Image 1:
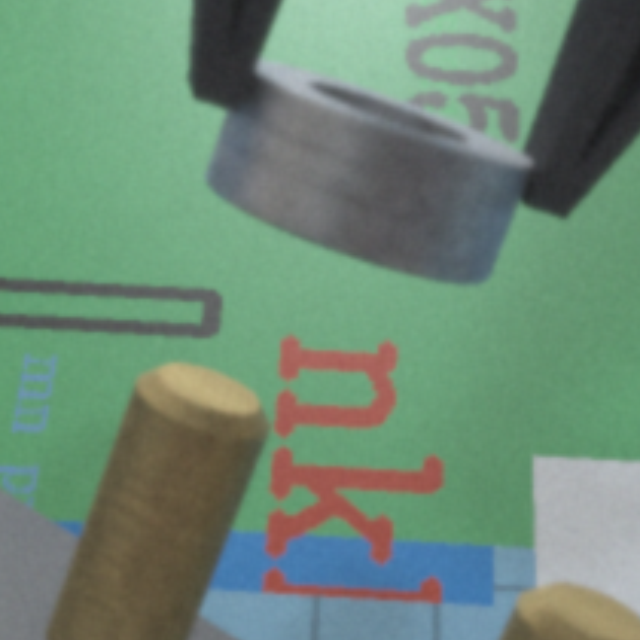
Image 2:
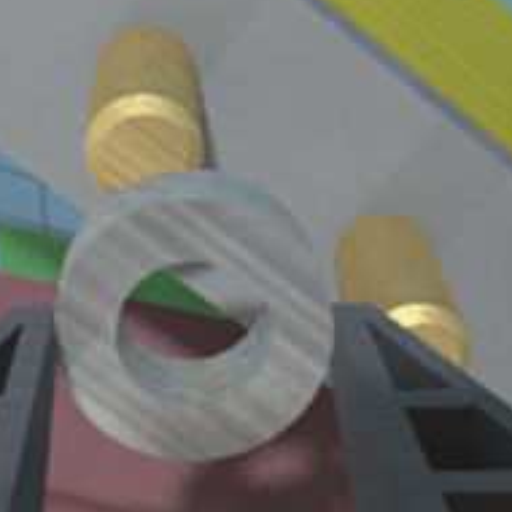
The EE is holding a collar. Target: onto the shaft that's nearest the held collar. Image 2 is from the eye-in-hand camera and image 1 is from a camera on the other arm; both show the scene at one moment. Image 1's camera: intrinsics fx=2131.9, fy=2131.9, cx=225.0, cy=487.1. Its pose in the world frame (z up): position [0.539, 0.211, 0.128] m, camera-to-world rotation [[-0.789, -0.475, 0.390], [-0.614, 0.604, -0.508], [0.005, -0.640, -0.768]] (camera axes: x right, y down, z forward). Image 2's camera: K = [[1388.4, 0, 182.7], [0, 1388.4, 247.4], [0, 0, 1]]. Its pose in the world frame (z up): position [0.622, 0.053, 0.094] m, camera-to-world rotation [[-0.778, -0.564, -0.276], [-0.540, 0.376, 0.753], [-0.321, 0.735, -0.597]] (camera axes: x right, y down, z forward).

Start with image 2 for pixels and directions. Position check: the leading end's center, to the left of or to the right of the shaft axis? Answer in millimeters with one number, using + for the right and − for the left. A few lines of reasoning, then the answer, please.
Leading end at x=191, y=293, shaft at x=143, y=156
Gap along the axis ≈ 14.4 mm
Pushed straight on, it lands at x=186, y=214
Its miss has a component of 42.0 px to the right
Scale that way ≈ 12.44 px/mm
Offset = 42.0 / 12.44 = 3.4 mm
Answer: 3.4
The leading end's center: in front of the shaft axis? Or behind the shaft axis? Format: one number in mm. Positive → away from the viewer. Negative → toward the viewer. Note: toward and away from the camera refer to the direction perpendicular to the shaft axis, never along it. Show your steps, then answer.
Image 2: leading end at x=191, y=293, shaft at x=143, y=156
Image 1: leading end at x=346, y=229, shaft at x=209, y=388
Let g be the gap along the axis, d the offset away from image 2's camera, and s the offset to the right in image 2
s ≈ 3.4 mm
In image 2 it looks 9.8 mm out along the axis: 0.36 g + 0.93 d - 0.04 s = 9.8
In image 1 it looks 12.2 mm out along the axis: 0.94 g - 0.33 d + 0.08 s = 12.2
Solving: g = 14.5 mm, d = 5.1 mm
Answer: 5.1
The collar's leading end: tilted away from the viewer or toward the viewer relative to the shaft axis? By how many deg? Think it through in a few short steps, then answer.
If it were straight, the collar would be seen about 27° from end-on
It's seen about 21° from end-on
Its back end leans 27 - 21 = 6° toward the viewer, so its leading end points away from the viewer
Answer: Away, 6 deg
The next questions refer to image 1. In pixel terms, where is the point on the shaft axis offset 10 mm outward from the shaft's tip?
x=261, y=251
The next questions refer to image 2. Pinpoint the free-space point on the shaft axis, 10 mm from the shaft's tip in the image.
x=142, y=205
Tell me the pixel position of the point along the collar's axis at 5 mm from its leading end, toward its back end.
x=192, y=319
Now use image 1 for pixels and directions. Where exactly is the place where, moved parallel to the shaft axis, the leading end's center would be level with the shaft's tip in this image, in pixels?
x=266, y=432
